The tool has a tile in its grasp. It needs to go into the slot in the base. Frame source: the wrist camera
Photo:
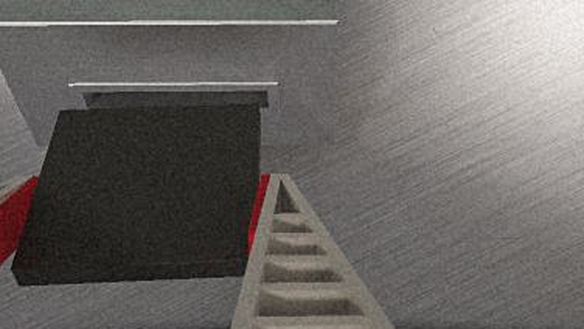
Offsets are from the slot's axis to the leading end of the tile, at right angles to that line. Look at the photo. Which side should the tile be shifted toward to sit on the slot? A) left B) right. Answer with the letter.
B

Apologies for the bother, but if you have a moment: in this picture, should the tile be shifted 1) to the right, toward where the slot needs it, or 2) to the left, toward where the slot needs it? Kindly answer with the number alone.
1

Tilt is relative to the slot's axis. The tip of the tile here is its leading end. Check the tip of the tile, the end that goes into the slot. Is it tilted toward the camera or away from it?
Away from it

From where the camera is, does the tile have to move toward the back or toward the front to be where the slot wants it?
back

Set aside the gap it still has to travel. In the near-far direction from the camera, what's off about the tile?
It's too near the camera.
